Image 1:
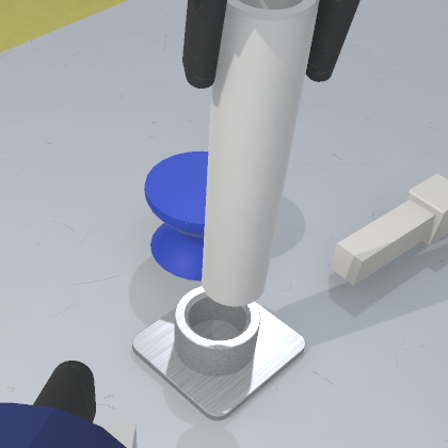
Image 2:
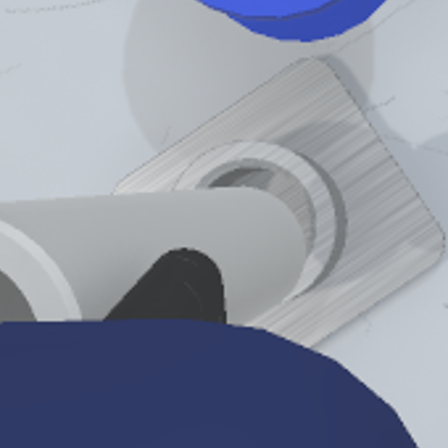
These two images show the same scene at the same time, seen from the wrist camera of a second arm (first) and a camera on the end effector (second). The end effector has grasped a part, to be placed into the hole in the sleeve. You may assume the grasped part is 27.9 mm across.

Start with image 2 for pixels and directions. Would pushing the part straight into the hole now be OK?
No. Tilt the part's back end 3 degrees toward the top of the picture, pivoting on its tip. Shift the part 4.1 mm left and 5.5 mm toward the top of the picture. Then slide it straight in.
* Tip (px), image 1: (233, 281)
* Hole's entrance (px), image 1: (217, 314)
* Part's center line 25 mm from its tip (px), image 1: (238, 239)
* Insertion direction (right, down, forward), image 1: [-0.04, 0.60, 0.80]
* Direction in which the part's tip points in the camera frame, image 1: [-0.03, 0.56, 0.83]
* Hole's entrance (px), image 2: (250, 224)
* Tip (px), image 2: (241, 250)
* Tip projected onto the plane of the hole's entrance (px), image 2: (267, 247)
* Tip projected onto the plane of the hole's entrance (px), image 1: (228, 322)
